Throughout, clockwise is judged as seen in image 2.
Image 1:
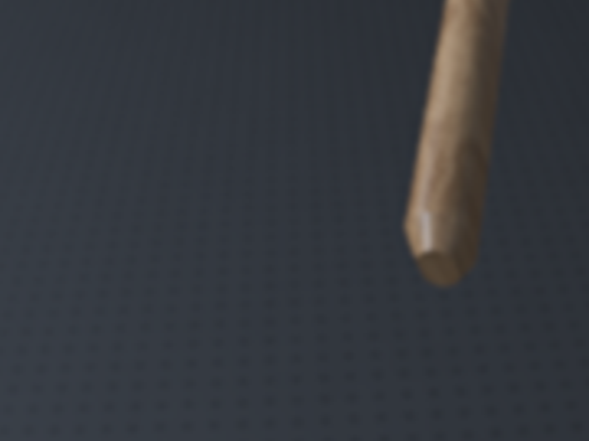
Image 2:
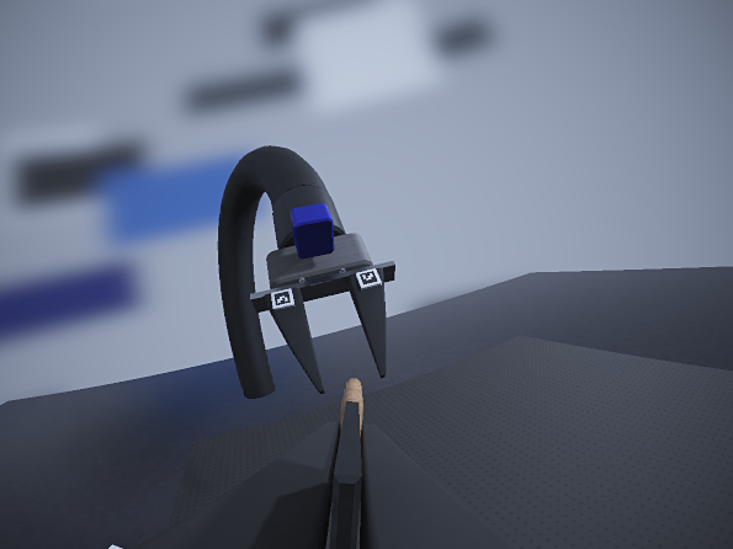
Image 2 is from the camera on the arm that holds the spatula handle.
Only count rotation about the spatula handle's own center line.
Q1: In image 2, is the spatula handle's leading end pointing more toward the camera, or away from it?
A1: Away

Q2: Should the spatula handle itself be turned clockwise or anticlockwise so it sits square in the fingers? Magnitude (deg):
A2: 0°
